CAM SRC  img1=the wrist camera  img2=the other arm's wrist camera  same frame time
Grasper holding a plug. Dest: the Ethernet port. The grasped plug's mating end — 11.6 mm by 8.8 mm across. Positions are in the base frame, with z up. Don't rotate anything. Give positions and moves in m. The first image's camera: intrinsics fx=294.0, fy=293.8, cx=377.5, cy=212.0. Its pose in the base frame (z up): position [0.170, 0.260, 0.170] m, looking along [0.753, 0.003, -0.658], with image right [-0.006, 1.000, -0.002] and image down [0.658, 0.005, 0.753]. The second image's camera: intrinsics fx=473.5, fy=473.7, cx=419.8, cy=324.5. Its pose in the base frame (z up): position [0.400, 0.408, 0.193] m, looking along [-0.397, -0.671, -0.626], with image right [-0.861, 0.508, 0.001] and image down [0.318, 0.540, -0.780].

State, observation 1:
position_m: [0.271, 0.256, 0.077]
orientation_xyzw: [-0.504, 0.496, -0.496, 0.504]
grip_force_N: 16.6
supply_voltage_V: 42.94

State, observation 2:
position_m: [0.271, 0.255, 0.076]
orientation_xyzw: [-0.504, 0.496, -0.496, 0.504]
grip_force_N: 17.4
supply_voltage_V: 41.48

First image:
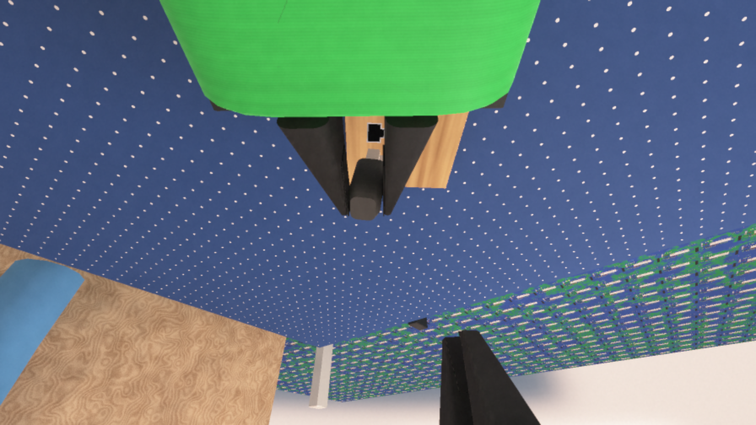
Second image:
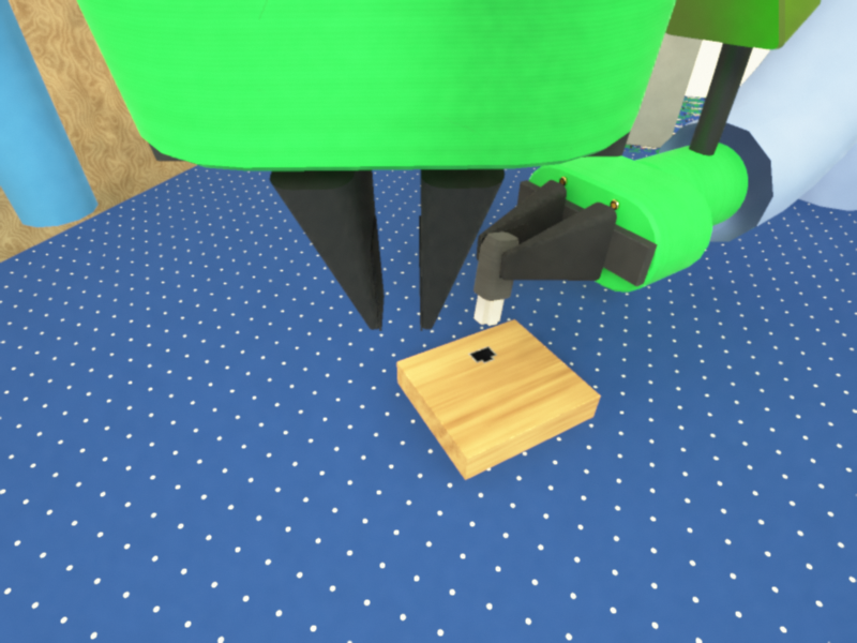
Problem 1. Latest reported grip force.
17.4 N

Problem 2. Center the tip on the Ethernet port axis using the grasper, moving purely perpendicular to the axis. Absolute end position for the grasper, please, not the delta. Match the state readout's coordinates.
[0.271, 0.255, 0.076]

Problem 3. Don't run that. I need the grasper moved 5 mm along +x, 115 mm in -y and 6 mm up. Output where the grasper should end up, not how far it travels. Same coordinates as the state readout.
[0.276, 0.140, 0.082]
